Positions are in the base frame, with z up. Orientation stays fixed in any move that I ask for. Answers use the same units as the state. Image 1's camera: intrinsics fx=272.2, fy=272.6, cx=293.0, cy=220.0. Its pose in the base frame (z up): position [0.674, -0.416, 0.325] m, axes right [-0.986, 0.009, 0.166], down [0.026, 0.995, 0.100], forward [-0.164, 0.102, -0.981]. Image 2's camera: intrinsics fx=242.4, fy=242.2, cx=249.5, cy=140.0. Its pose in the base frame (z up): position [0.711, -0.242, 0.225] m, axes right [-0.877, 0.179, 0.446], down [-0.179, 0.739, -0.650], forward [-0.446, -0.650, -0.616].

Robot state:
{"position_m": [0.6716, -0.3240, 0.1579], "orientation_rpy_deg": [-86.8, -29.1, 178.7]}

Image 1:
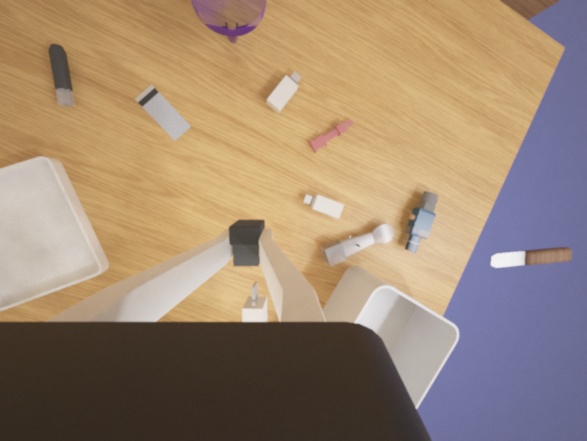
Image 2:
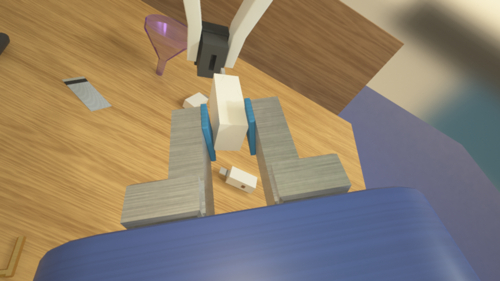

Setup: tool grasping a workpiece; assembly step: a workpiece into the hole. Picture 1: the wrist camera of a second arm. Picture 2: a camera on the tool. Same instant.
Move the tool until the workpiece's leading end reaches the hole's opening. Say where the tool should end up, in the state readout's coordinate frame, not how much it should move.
[0.6747, -0.3385, 0.1555]
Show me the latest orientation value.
[-86.8, -29.1, 178.7]
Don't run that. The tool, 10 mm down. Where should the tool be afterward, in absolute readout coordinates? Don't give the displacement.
[0.6716, -0.3240, 0.1479]
